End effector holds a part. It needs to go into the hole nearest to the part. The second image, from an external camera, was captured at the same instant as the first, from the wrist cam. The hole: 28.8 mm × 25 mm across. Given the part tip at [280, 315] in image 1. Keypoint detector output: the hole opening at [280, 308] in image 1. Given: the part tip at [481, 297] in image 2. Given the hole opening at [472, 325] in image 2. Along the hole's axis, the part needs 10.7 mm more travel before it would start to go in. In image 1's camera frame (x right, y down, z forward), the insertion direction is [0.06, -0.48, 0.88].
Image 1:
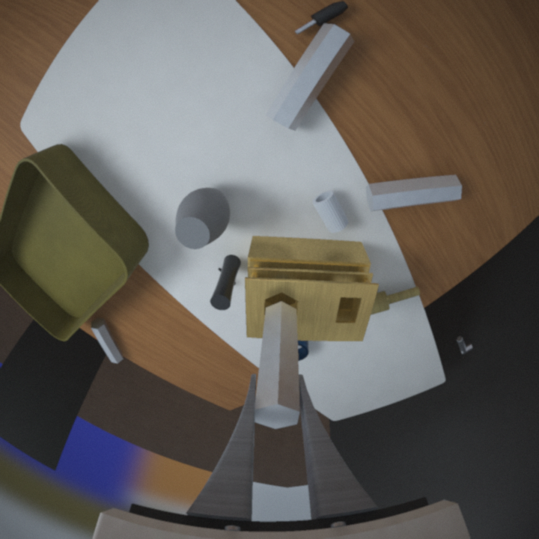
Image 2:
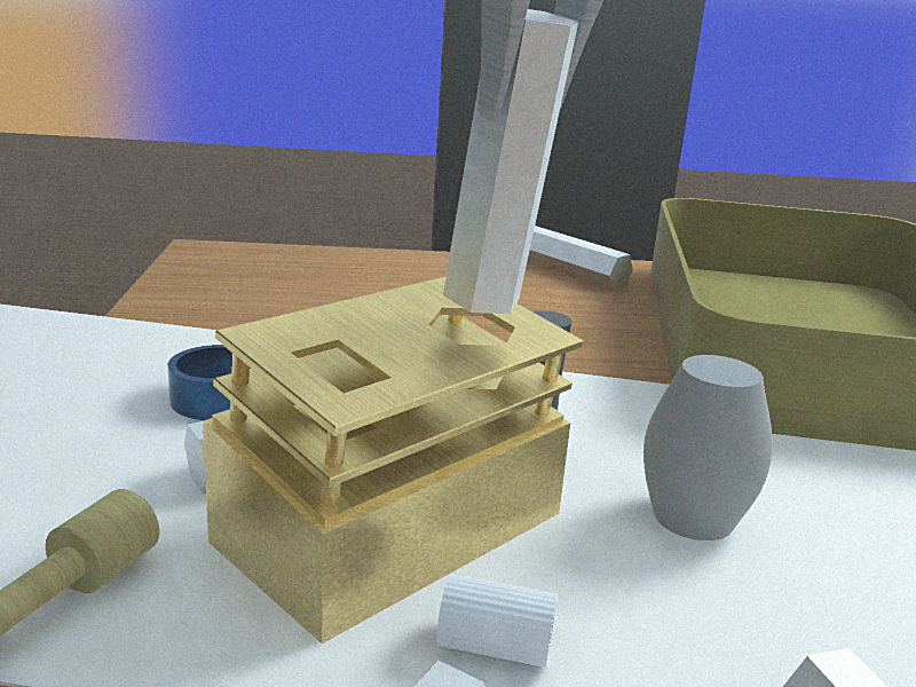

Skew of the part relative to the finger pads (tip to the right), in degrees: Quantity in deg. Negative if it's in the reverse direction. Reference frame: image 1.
4
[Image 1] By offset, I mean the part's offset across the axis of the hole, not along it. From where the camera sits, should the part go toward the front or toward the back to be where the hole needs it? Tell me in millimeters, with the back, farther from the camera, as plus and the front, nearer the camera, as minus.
+1.4 mm
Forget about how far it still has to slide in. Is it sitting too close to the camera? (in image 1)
Yes
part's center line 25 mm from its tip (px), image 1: [279, 339]
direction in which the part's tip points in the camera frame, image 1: [0.06, -0.47, 0.88]
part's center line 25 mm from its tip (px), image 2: [495, 221]
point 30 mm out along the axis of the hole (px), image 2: [488, 237]
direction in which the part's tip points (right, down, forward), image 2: [-0.16, 0.87, 0.46]
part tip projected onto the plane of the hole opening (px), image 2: [475, 327]
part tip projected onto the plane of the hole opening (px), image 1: [281, 306]
